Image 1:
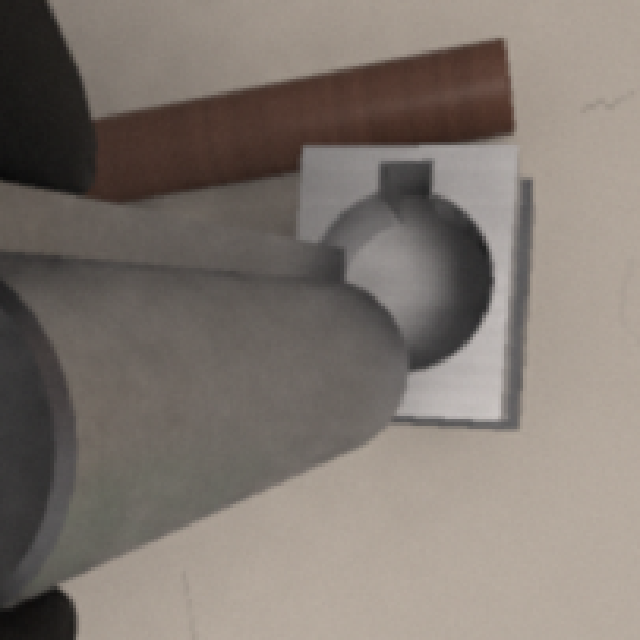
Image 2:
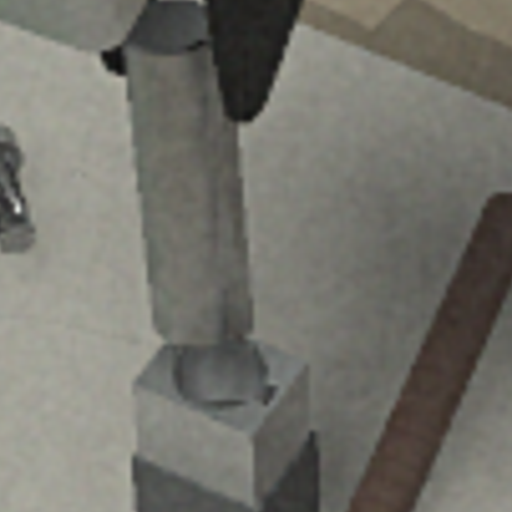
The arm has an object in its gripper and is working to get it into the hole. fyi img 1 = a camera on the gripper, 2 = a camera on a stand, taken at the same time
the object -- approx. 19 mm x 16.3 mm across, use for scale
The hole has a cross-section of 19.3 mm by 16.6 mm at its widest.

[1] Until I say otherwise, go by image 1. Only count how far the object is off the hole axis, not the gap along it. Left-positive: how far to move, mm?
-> -6.7 mm

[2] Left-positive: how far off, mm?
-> 6.7 mm

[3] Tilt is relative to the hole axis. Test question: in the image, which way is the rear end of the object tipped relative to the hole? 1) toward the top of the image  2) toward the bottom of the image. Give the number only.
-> 2

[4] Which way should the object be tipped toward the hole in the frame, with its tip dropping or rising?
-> dropping

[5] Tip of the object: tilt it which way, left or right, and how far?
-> 5° to the left

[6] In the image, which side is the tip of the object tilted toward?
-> Right

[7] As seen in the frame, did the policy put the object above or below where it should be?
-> Below
